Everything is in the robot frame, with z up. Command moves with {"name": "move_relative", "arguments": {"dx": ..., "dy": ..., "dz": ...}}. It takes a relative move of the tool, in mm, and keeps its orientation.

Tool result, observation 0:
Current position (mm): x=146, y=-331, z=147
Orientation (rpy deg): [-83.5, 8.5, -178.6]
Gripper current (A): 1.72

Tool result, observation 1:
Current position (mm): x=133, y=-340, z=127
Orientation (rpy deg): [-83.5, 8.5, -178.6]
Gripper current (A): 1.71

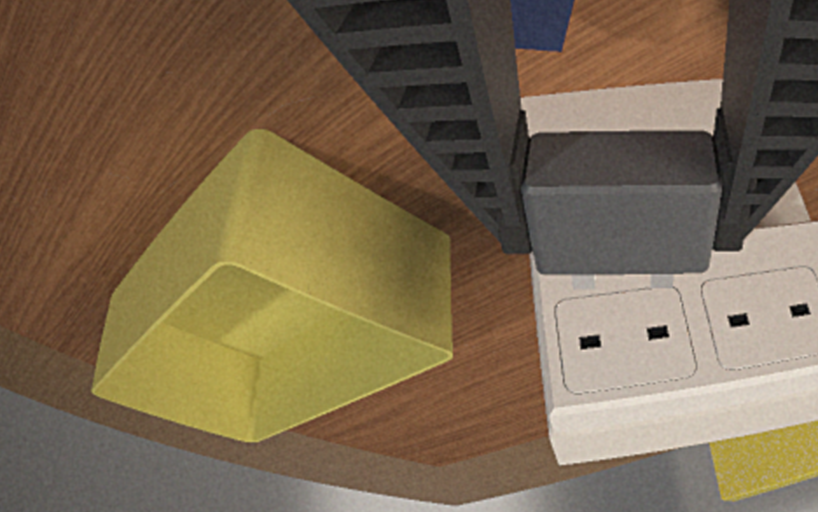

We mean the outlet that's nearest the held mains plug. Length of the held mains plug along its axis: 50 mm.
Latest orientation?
[-83.5, 8.5, -178.6]

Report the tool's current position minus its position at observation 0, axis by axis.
x=-13, y=-9, z=-20
